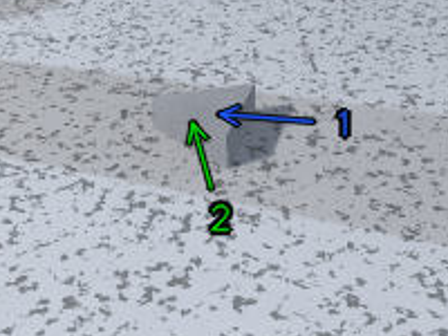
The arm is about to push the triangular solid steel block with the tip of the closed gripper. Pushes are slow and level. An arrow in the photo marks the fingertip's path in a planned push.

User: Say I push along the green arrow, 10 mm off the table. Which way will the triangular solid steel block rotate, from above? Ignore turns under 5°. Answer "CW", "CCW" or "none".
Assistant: none
